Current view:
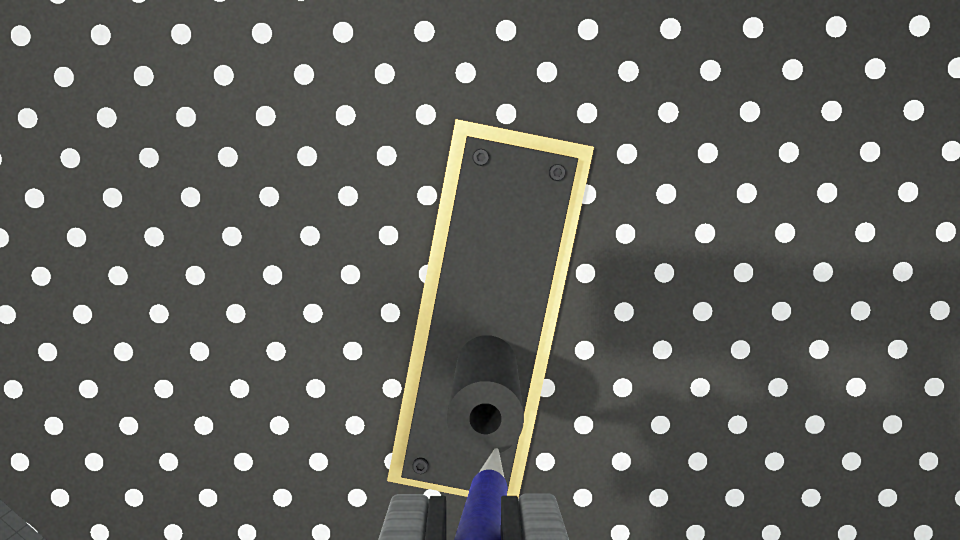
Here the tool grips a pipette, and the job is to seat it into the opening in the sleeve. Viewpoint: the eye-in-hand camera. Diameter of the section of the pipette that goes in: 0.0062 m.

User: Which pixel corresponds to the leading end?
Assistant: [496, 450]
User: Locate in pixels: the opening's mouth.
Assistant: [485, 418]
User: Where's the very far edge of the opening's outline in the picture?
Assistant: [485, 434]
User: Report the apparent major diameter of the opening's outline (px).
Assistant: 32
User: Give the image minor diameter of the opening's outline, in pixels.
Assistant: 31
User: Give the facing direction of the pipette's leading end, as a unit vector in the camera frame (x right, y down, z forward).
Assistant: [0.06, 0.08, 1.00]
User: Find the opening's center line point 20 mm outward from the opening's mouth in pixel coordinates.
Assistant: [484, 449]
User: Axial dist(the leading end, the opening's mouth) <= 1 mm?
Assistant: Yes
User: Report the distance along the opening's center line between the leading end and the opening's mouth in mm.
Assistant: 0 mm
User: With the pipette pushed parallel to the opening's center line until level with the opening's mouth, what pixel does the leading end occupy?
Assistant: [496, 450]
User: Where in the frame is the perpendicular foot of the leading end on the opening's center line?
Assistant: [485, 419]
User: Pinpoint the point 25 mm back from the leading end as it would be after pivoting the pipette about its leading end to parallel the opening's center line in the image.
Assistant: [496, 495]
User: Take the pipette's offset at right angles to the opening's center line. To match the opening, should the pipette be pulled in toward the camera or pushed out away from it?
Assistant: Pulled in
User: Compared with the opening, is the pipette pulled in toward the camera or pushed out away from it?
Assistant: Pushed out
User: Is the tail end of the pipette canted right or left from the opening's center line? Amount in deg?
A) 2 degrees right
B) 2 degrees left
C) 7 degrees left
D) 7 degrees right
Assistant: B
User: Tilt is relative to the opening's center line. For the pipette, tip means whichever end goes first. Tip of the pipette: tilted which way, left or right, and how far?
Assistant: 2° to the right
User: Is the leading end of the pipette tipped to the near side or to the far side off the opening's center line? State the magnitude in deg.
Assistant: 12 degrees to the far side
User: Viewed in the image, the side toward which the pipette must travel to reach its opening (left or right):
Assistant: Left
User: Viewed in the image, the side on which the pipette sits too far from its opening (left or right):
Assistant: Right
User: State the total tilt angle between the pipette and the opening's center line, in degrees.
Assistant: 12
